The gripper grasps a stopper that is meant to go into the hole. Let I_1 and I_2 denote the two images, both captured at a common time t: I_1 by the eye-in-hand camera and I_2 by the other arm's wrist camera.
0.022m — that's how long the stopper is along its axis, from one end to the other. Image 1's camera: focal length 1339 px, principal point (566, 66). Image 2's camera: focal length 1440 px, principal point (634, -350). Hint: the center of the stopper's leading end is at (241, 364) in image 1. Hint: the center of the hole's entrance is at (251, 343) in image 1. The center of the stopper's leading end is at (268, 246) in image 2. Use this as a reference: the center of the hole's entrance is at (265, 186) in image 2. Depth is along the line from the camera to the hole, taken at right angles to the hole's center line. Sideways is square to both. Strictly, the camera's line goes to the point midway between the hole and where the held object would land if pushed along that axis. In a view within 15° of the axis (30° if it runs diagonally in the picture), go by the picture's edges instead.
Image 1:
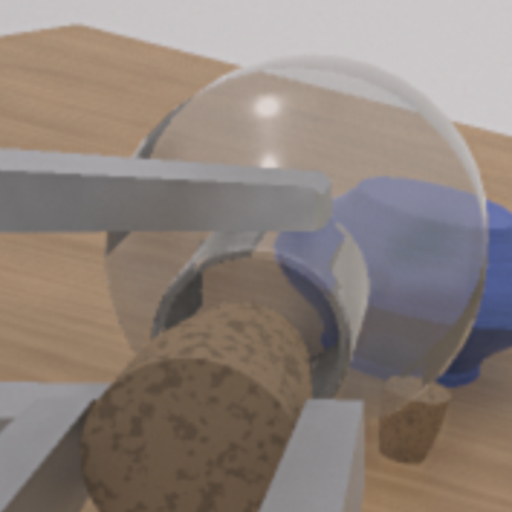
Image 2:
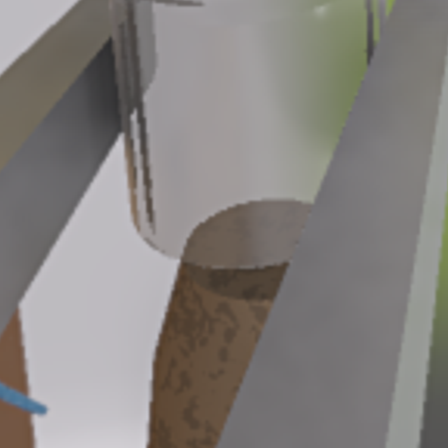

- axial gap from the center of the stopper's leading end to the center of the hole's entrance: 6.6 mm
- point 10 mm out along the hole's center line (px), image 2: (272, 278)

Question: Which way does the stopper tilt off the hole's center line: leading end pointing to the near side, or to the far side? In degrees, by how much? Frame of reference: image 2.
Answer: 1.0° to the far side
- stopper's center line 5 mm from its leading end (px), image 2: (266, 293)
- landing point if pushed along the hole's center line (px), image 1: (251, 345)
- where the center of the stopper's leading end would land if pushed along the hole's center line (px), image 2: (263, 186)
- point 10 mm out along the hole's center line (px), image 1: (235, 373)

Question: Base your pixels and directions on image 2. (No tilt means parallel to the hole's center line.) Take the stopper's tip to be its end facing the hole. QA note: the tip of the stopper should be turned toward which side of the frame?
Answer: Left

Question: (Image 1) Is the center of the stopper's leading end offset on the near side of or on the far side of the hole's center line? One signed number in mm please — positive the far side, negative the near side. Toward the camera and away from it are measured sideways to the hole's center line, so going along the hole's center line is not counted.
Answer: 0.2

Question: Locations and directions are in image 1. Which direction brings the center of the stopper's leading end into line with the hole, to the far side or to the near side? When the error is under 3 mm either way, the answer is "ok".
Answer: ok
